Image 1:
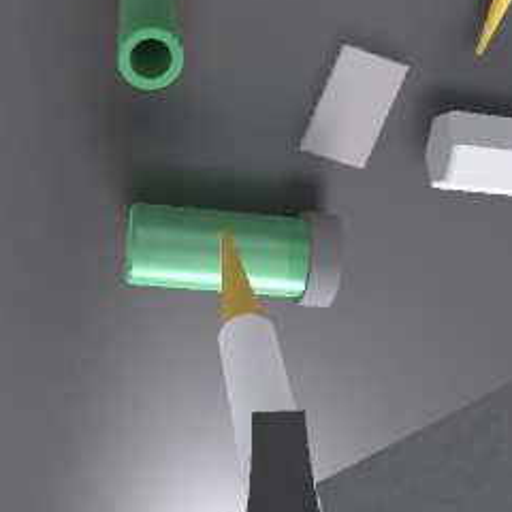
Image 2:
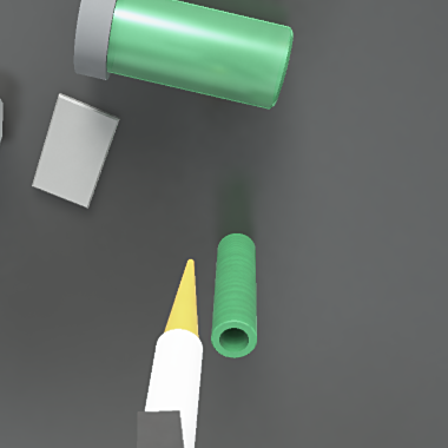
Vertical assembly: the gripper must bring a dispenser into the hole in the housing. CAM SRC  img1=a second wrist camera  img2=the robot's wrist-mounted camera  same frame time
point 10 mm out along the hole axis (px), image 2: [233, 358]
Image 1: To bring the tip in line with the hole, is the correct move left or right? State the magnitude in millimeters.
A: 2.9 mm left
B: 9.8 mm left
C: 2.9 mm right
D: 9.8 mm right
B
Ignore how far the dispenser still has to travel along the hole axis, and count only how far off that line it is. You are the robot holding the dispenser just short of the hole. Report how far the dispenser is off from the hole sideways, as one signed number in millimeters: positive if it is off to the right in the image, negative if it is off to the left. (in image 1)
+9.8 mm
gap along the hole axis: 16.5 mm
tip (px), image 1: [224, 233]
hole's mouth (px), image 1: [150, 58]
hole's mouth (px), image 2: [234, 340]
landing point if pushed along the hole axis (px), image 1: [217, 200]
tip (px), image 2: [190, 262]
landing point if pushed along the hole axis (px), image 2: [194, 234]
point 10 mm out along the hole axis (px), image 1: [152, 72]
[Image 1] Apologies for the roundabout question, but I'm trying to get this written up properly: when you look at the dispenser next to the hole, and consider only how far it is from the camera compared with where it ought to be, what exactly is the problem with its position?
It's too far from the camera
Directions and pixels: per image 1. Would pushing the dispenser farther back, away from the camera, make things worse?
Yes
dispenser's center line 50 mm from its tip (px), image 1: [253, 368]
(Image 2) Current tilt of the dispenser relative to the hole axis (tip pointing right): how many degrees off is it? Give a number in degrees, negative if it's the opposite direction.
0.0
